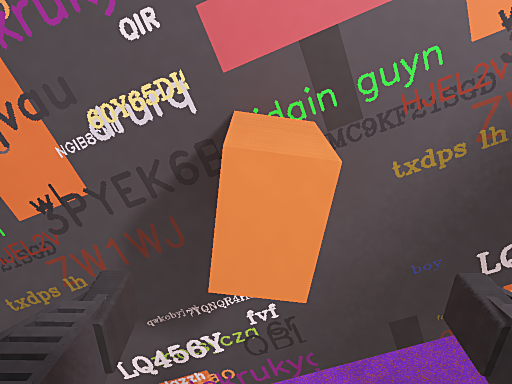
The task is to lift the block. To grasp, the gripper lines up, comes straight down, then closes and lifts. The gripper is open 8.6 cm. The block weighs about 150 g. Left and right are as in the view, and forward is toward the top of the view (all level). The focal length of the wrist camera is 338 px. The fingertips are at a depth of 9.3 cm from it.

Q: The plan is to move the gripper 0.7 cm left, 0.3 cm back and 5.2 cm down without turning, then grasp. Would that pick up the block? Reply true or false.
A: true
